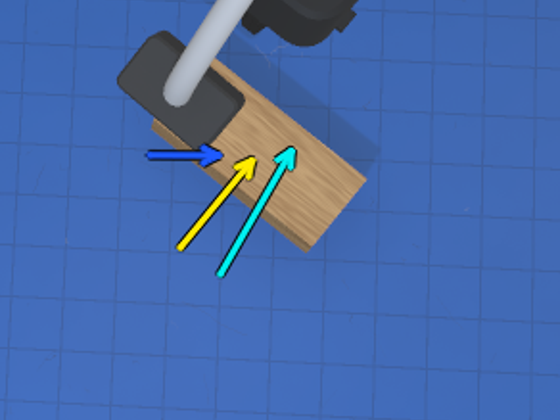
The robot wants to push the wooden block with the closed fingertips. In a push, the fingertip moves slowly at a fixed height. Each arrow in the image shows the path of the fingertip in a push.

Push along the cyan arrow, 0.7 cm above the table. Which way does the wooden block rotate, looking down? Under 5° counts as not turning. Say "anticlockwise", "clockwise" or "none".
anticlockwise
